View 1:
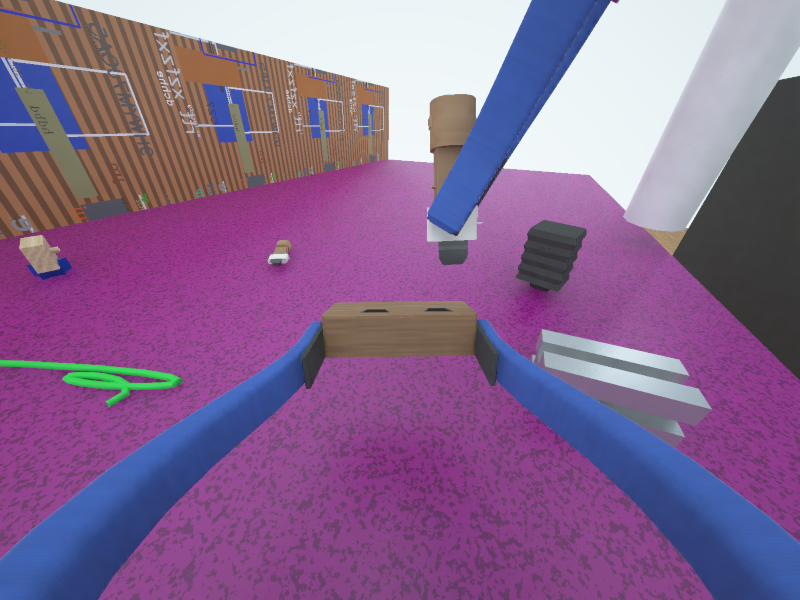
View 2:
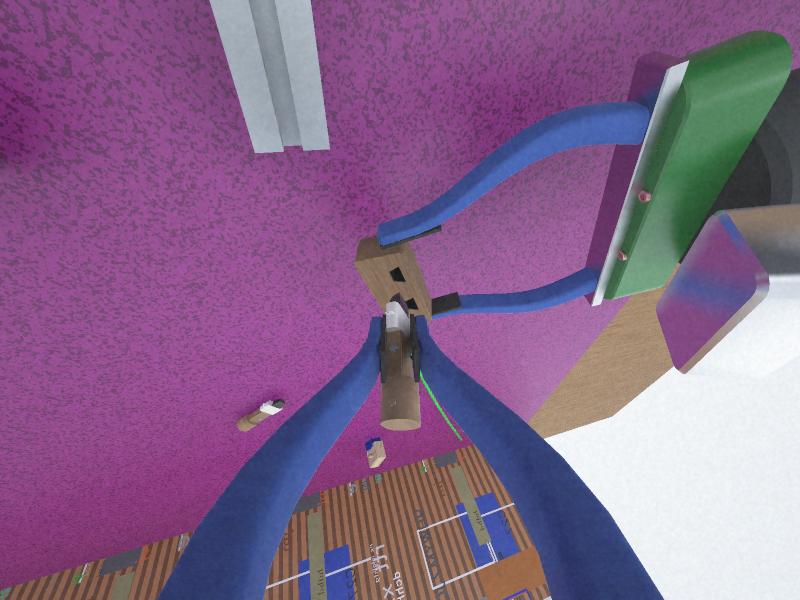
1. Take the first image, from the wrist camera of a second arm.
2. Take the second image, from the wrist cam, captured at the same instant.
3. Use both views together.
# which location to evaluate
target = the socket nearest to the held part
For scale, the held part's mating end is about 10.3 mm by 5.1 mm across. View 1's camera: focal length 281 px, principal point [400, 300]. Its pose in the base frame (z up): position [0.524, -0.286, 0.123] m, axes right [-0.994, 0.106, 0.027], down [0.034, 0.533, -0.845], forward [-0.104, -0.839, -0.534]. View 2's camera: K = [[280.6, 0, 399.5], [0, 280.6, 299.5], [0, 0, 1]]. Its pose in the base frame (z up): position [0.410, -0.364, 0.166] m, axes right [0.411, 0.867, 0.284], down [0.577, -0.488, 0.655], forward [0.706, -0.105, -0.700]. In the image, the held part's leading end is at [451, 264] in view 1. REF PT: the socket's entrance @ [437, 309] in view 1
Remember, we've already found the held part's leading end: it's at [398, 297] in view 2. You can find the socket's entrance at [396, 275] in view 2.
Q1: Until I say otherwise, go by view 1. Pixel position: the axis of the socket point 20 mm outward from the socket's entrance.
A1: [438, 257]
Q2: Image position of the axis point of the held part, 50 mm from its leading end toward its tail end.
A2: [452, 107]
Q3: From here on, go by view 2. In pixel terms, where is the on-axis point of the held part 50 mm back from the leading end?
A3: [400, 420]
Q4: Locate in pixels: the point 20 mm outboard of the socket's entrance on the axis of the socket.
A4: [394, 309]
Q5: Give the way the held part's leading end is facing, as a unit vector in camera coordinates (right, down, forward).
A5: [-0.02, -0.79, 0.61]
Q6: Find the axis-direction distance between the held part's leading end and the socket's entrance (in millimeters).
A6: 17.8 mm
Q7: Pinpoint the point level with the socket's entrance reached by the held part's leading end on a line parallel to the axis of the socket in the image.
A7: [400, 268]
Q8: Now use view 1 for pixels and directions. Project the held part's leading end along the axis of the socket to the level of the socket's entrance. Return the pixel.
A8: [450, 311]
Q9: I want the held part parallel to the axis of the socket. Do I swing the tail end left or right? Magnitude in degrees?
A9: right, 1°
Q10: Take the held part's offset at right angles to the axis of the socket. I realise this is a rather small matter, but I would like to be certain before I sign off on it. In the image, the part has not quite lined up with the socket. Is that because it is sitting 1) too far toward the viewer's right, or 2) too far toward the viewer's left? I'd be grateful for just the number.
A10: 1
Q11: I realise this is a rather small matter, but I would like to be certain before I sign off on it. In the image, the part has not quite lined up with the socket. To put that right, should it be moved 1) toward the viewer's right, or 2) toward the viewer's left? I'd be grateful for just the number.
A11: 2
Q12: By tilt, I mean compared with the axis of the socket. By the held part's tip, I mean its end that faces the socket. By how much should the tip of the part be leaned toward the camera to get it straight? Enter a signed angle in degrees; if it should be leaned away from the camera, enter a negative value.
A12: 4°
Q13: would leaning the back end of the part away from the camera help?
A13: yes
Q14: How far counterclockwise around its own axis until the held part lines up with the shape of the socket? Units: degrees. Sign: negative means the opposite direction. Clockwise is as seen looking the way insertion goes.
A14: -3
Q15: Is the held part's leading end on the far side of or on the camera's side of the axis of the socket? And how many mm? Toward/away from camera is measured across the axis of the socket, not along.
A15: camera's side, 2.6 mm
